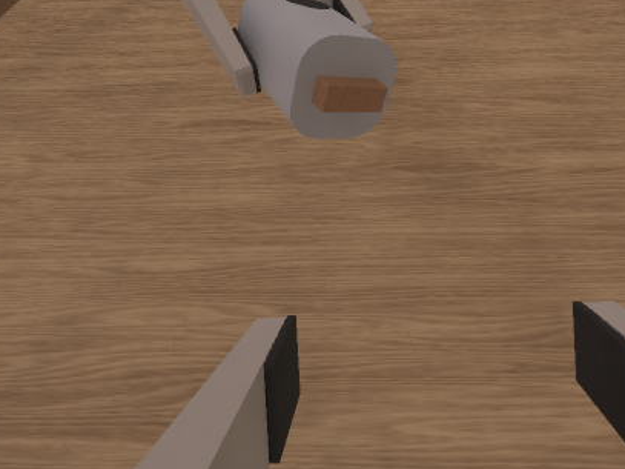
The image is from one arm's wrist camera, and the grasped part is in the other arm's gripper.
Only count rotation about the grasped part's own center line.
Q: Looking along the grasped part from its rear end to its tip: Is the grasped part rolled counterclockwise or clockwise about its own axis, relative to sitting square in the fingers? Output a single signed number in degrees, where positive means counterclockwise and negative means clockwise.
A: +24
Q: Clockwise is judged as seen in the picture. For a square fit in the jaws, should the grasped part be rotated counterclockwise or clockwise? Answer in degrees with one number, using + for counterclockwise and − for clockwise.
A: +24
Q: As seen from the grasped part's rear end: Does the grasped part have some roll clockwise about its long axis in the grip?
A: No
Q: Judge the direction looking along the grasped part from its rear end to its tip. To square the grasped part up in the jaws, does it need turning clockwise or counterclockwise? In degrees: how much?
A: Clockwise, 24°
